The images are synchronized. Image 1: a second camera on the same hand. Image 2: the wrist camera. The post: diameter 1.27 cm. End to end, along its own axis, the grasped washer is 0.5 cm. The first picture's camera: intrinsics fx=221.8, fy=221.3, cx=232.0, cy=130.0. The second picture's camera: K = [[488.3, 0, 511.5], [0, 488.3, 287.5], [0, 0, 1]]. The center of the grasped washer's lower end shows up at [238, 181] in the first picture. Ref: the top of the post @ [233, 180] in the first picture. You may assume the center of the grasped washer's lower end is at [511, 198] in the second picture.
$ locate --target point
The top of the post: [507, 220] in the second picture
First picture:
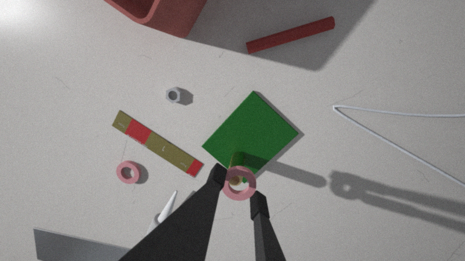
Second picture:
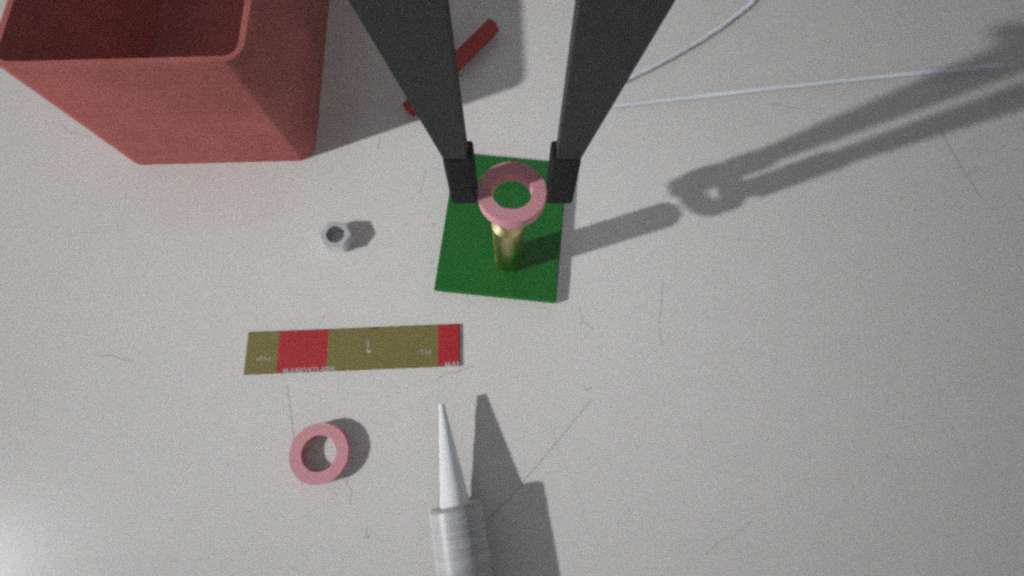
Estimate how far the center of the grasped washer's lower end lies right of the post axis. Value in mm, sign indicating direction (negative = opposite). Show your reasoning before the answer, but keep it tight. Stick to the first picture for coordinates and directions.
Leading end at [238, 181], post at [233, 180]
Gap along the axis ≈ 8.1 mm
Pushed straight on, it lands at [239, 176]
Its miss has a component of 5.0 px right
Scale that way ≈ 1.32 px/mm
Offset = 5.0 / 1.32 = 3.8 mm
=> 3.8
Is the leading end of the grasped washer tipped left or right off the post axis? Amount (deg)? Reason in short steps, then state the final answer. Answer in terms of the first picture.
Leading end at [238, 181]
10 mm back along its center line: [238, 188]
If it were straight, that would be at [237, 188]
The difference has a component of 0.5 px right
At about 1.48 px/mm, that's 0.5 / 1.48 = 0.3 mm
Its tail end leans asin(0.3 / 10) = 2° that way, so its leading end points left
=> 2° left
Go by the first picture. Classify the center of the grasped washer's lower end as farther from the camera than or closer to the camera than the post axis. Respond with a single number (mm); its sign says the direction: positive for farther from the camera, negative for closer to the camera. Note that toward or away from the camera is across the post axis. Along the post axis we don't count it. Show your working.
The first picture: leading end at [238, 181], post at [233, 180]
The second picture: leading end at [511, 198], post at [507, 220]
Let g be the gap along the axis, d the offset away from the first picture's camera, and s the offset to the right in the first picture
s ≈ 3.8 mm
In the first picture it looks 0.3 mm out along the axis: 0.49 g + 0.87 d - 0.02 s = 0.3
In the second picture it looks 8.2 mm out along the axis: 0.41 g - 0.82 d + 0.4 s = 8.2
Solving: g = 8.1 mm, d = -4.1 mm
=> -4.1
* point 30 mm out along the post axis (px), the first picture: [229, 203]
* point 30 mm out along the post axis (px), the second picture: [507, 182]
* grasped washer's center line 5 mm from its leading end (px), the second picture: [512, 191]
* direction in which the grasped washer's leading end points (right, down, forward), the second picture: [-0.01, 0.32, 0.95]
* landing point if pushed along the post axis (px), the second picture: [511, 207]
